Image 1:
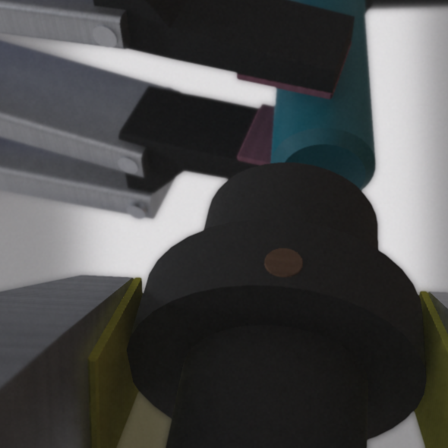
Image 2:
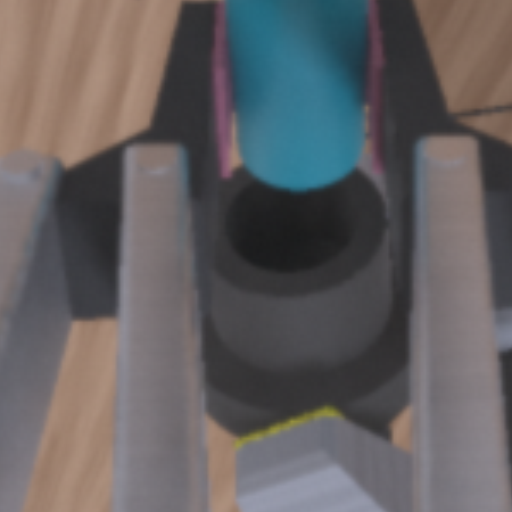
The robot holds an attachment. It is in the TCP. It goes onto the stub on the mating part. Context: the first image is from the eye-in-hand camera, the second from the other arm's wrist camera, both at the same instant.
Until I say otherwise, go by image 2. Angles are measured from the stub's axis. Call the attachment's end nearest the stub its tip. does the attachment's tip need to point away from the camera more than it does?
no
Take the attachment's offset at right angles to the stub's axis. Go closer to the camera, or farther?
Farther.
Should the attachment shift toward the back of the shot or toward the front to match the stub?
Toward the back
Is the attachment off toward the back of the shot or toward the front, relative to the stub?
Toward the front
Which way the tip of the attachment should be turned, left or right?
It should be turned to the right.
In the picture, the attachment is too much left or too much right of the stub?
Too much left
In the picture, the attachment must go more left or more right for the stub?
More right
